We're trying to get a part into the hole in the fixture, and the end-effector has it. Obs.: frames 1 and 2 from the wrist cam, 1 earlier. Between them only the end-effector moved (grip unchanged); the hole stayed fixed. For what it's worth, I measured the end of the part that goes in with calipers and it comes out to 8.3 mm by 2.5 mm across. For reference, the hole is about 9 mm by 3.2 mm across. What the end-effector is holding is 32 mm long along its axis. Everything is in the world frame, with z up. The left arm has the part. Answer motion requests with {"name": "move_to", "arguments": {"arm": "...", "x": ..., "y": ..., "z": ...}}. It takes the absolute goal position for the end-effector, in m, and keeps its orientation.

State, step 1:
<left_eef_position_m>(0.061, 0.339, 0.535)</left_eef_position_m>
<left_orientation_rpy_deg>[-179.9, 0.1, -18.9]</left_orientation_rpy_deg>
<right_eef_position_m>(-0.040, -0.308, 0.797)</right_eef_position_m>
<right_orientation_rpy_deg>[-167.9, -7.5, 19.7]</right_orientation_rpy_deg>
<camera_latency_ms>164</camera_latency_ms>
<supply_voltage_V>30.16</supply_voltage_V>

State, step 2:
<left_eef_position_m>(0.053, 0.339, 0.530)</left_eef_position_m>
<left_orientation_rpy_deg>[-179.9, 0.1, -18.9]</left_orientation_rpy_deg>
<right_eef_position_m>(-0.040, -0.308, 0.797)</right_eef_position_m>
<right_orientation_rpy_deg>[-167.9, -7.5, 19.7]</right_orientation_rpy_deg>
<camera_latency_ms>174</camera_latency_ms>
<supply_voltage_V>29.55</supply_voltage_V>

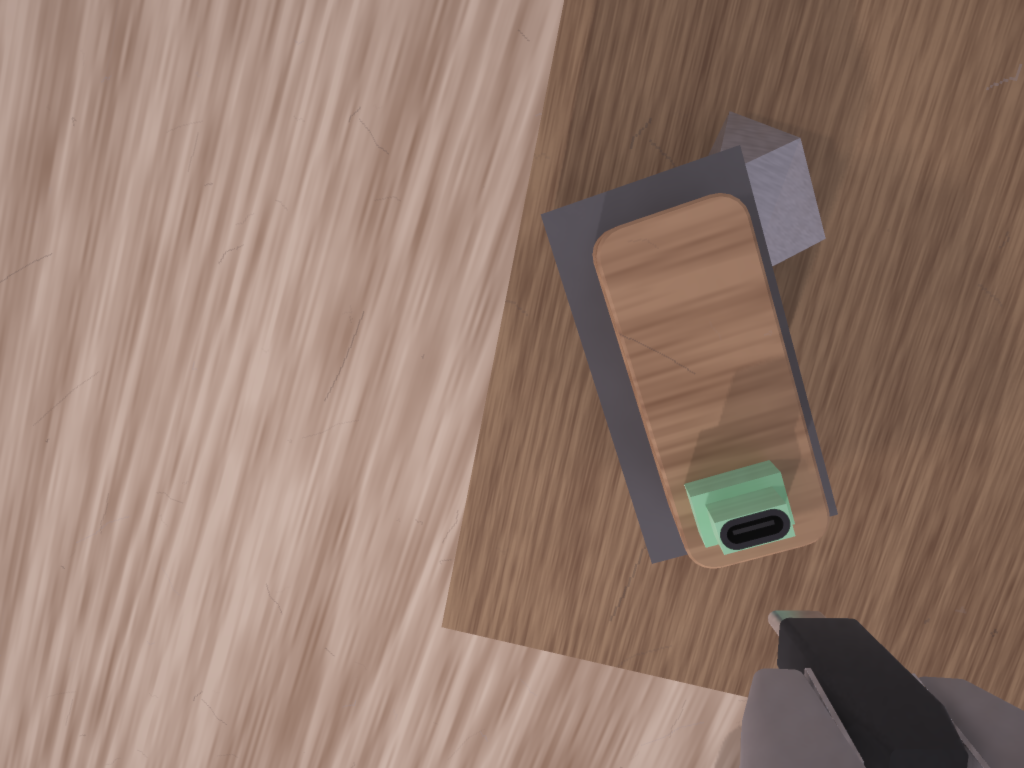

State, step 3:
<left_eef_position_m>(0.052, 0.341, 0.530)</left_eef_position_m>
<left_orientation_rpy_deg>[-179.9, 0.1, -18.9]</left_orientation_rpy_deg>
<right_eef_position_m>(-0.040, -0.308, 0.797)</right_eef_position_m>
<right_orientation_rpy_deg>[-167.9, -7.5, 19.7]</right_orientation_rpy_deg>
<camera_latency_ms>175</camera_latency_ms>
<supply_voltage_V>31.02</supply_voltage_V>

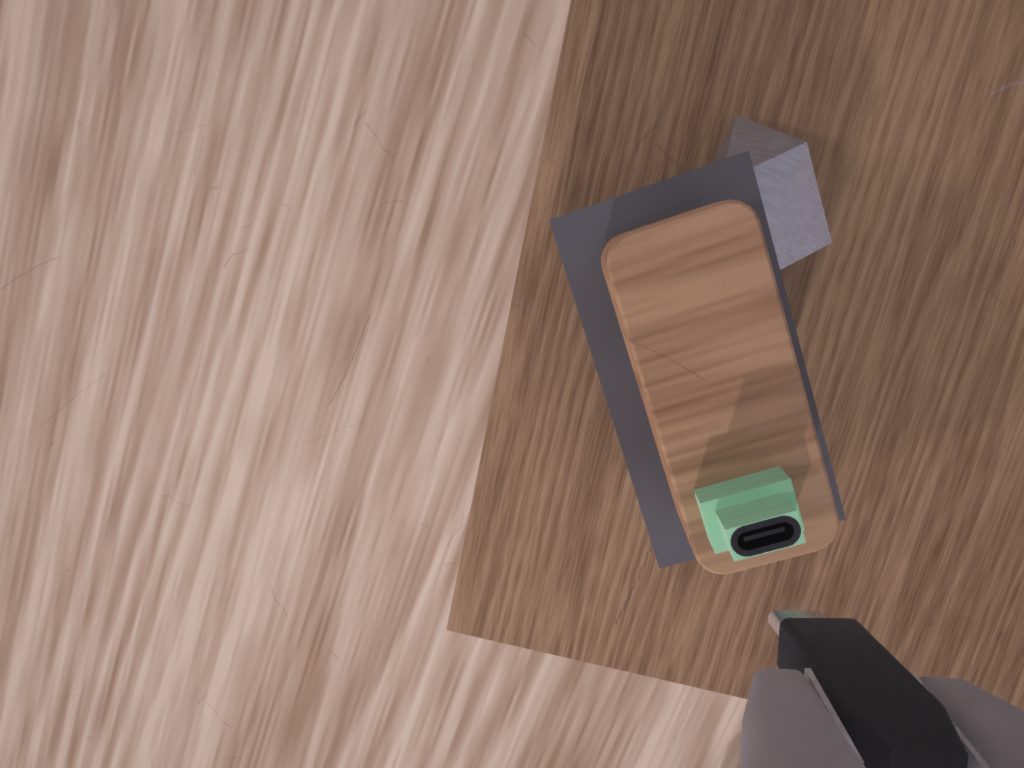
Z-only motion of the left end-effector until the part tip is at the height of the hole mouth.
{"name": "move_to", "arguments": {"arm": "left", "x": 0.052, "y": 0.341, "z": 0.520}}

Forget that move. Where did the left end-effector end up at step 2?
(0.053, 0.339, 0.530)

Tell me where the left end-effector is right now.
(0.052, 0.341, 0.530)

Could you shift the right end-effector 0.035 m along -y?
{"name": "move_to", "arguments": {"arm": "right", "x": -0.040, "y": -0.343, "z": 0.797}}
